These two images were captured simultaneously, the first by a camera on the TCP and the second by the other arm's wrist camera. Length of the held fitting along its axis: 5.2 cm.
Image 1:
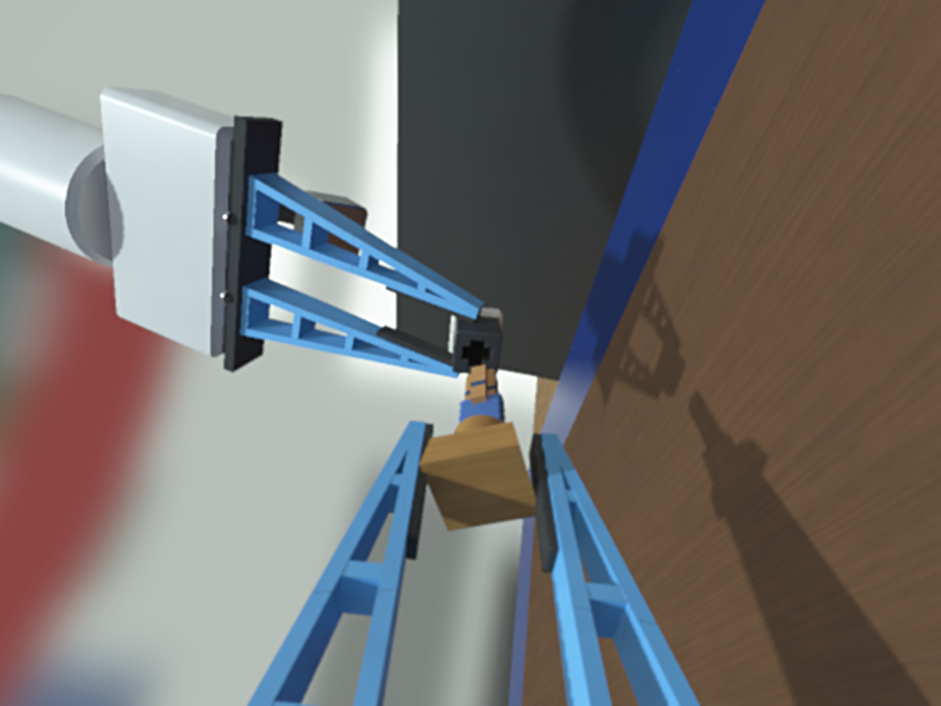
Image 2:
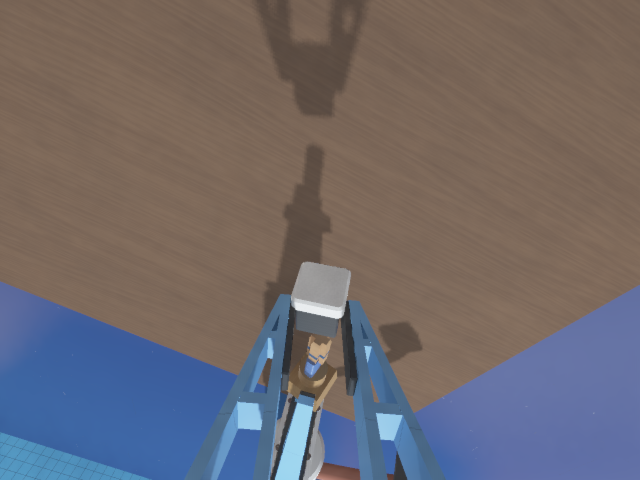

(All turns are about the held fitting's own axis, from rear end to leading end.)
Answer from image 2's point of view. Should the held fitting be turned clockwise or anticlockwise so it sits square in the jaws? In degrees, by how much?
Anticlockwise, 21 deg
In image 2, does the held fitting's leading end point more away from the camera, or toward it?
Toward
